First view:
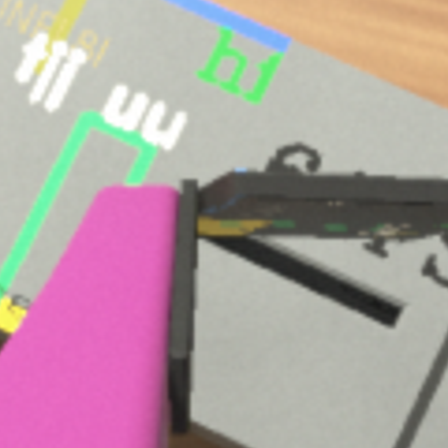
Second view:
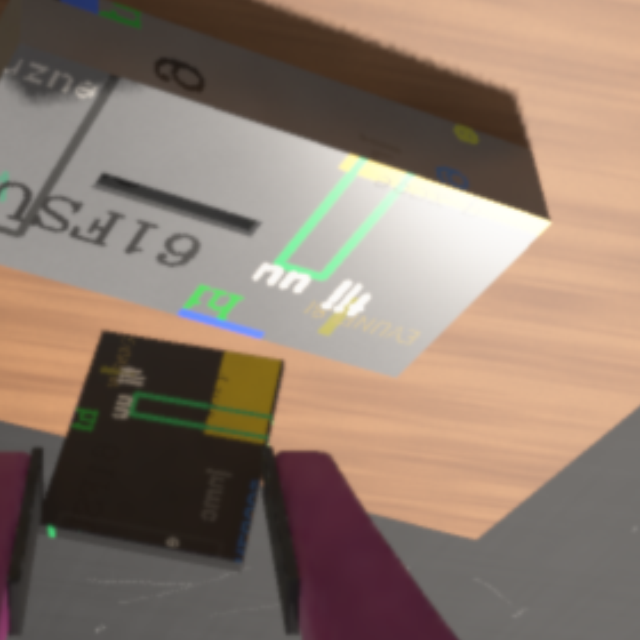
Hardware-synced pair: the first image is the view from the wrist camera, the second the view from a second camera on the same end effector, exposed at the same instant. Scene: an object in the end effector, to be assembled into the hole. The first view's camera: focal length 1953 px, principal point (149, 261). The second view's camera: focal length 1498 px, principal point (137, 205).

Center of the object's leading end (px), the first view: (284, 225)
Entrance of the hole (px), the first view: (292, 268)
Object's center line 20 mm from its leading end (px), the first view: (345, 204)
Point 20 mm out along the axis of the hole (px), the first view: (297, 229)
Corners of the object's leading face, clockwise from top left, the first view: (156, 209), (410, 218), (410, 241), (155, 232)
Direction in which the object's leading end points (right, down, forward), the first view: [-0.18, 0.07, 0.98]
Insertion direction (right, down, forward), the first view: [0.05, 0.19, 0.98]
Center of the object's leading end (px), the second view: (192, 349)
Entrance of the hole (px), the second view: (177, 204)
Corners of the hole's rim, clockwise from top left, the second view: (102, 174), (257, 223), (249, 233), (95, 185)
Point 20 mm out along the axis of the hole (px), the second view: (181, 316)
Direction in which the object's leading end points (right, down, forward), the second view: [0.22, -0.63, 0.74]
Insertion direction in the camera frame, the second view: [-0.01, -0.74, 0.68]
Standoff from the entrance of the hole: 26.3 mm
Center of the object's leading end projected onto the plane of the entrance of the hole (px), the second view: (186, 200)
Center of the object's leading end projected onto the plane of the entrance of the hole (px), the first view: (280, 277)

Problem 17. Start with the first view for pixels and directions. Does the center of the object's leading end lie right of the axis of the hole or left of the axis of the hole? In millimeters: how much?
1.3 mm left

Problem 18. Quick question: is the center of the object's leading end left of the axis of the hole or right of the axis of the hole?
Left

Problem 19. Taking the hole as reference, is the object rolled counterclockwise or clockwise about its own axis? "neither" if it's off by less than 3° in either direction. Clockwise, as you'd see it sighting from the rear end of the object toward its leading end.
Counterclockwise

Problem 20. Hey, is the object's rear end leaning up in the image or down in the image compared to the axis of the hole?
Down

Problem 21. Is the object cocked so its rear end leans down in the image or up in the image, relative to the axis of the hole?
Down

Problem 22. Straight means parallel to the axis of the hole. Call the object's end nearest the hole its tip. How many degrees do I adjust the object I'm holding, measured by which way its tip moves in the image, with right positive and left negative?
13°

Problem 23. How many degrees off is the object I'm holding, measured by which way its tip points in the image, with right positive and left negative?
-13°

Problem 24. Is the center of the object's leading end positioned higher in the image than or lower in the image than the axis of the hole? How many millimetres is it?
1.0 mm lower

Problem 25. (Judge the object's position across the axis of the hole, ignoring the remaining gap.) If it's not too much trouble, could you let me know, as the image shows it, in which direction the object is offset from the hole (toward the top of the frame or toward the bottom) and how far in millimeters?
Toward the bottom of the frame, 1.0 mm
